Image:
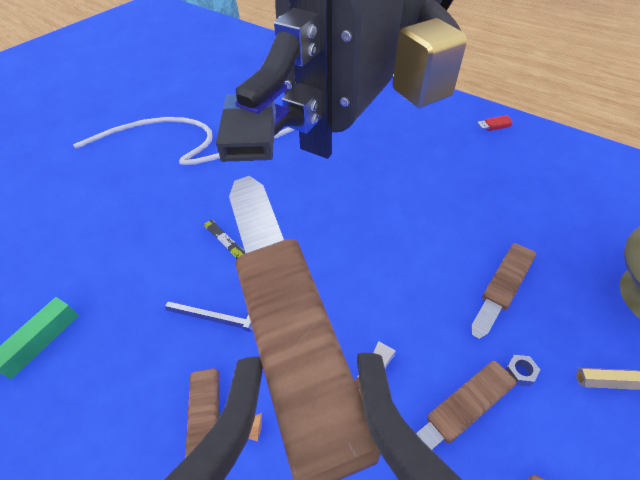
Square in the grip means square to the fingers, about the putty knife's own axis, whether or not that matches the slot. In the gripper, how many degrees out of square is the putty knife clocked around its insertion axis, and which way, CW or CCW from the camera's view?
6° CCW
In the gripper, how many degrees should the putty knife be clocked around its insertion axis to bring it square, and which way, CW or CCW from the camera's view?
6° CW
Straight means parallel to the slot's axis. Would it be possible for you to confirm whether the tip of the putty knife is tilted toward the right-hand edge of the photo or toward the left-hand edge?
It is tilted toward the left-hand edge.
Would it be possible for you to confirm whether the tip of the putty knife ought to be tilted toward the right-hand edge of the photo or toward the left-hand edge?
It ought to be tilted toward the right-hand edge.
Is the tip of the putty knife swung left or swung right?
It's swung left.
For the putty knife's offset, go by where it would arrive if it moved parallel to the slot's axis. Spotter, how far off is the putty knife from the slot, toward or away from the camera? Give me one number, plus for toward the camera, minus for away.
-3.9 mm
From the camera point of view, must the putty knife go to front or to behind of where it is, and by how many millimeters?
To front, 3.9 mm
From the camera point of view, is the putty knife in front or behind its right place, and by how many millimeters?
Behind, 3.9 mm
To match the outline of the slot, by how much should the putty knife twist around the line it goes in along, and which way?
Clockwise, 6°.
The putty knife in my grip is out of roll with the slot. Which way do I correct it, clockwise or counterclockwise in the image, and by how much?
Clockwise, by 6°.
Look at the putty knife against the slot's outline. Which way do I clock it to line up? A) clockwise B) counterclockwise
A
